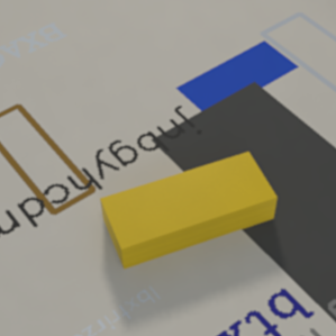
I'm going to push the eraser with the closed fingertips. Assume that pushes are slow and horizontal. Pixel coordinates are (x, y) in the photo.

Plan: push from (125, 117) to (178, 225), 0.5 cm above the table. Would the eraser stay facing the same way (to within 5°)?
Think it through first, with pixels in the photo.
In the photo, it goes mostly down.
The center of mass is at (188, 208).
The push's line passes left of the center of mass.
Pushing down, left of the center of mass, turns it counterclockwise.
Answer: No.
